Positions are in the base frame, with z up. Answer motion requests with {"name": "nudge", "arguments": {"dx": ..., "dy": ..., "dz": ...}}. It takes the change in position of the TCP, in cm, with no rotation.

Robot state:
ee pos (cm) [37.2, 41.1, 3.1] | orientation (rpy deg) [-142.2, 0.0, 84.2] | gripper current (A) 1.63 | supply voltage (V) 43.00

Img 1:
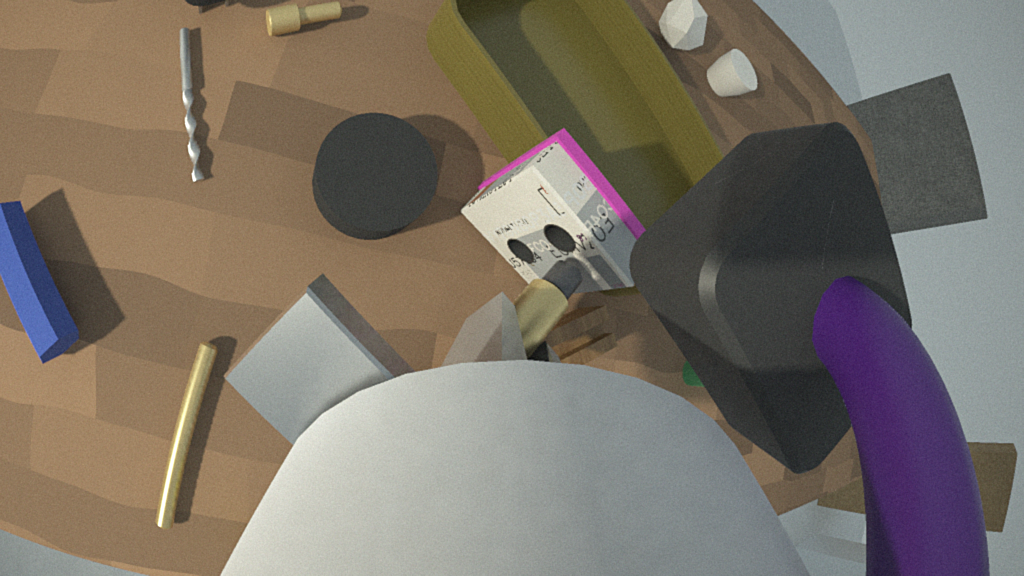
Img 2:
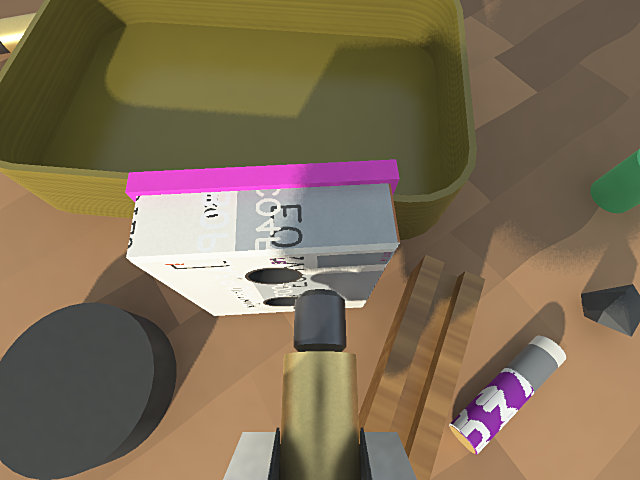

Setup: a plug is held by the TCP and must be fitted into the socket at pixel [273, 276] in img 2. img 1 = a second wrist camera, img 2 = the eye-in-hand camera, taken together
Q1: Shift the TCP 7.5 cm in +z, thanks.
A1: {"name": "nudge", "arguments": {"dx": 0.0, "dy": 0.0, "dz": 7.5}}

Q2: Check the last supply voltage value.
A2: 43.00 V
